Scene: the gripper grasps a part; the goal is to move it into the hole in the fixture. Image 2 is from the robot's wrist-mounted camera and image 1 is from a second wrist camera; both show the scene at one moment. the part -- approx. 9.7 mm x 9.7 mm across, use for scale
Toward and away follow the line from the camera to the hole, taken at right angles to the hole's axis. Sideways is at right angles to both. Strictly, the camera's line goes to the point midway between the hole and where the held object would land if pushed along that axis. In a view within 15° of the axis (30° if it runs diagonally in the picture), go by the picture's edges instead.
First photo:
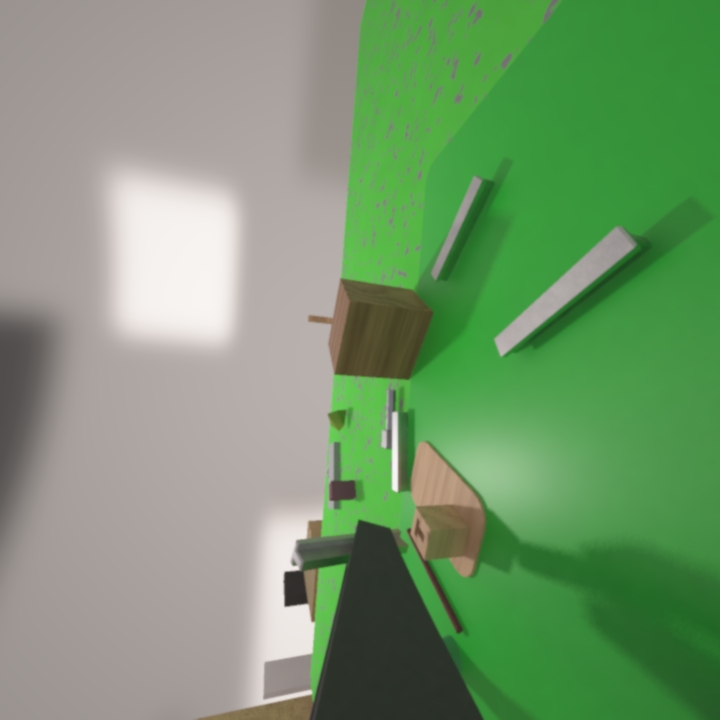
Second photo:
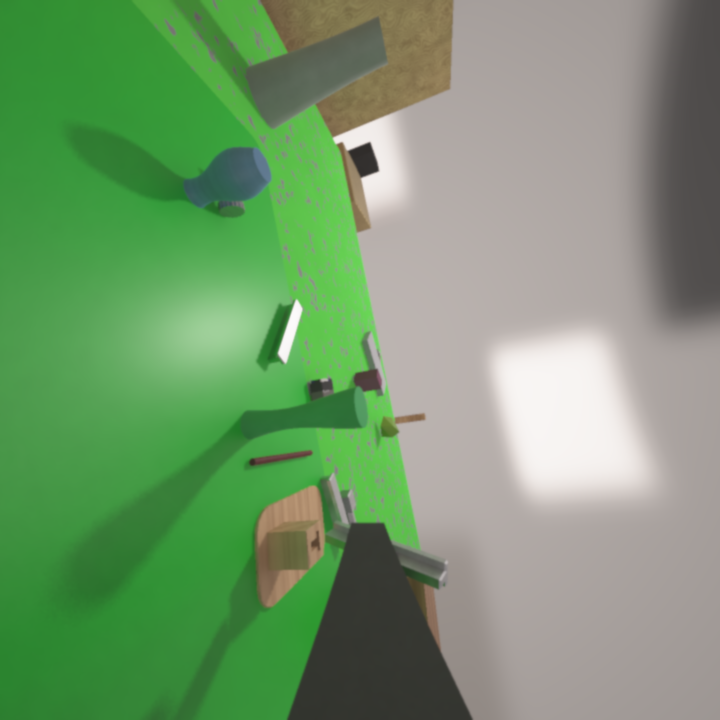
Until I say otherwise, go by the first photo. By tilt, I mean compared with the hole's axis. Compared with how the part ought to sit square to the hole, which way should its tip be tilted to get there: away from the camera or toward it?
Toward it
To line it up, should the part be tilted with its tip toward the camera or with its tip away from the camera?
Tilt it 21° with its tip toward the camera.
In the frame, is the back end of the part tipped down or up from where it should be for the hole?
down
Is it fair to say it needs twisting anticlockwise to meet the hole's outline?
No
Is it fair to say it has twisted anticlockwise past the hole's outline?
Yes
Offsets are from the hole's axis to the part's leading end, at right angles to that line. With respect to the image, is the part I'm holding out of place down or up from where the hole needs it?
down
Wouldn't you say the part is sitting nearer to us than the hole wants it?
No
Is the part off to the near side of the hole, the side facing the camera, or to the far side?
far
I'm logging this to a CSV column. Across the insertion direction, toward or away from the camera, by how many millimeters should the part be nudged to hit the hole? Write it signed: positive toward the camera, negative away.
2.6
